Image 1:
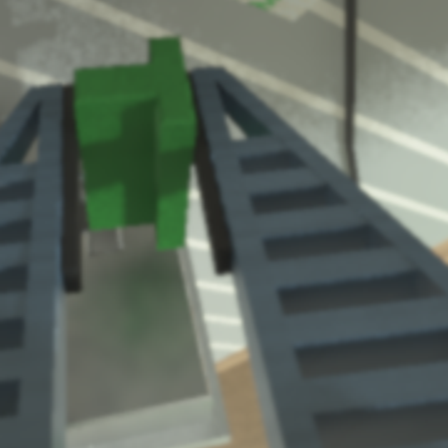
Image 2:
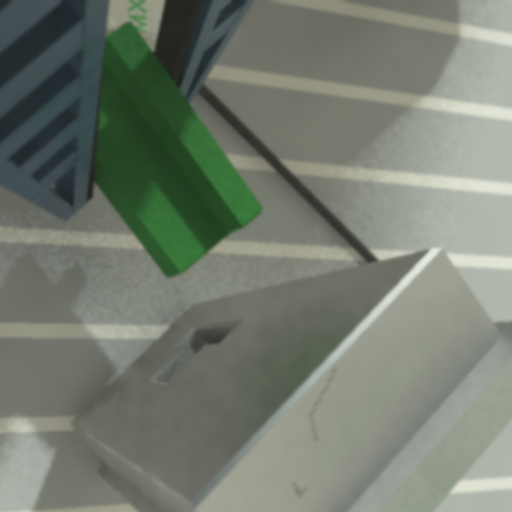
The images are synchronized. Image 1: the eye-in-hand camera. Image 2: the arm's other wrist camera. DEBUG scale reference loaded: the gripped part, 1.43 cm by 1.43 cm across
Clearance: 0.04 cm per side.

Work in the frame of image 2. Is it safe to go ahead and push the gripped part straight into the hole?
No. Tilt the gripped part's rear end 2° nearer to the camera, pivoting on its tip. Twist it 4° anticlockwise, as seen from its rear end. Move the gripped part 13.1 mm to the left and 2.3 mm further from the camera. Then push it straight in.
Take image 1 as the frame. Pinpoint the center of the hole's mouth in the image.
(71, 215)
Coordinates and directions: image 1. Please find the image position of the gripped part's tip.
(134, 211)
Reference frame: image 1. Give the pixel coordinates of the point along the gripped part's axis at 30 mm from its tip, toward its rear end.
(131, 95)
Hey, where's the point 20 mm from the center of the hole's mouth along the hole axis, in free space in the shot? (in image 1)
(56, 156)
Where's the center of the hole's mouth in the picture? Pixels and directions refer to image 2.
(187, 352)
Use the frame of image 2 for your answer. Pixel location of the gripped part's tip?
(207, 250)
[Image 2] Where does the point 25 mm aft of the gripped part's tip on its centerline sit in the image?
(113, 123)
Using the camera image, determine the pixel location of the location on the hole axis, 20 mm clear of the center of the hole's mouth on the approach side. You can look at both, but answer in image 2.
(116, 267)
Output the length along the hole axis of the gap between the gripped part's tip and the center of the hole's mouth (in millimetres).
12.7 mm
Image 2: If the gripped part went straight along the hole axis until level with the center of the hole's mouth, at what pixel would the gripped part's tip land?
(253, 309)
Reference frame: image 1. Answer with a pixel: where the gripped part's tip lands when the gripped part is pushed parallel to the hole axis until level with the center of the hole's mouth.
(138, 245)
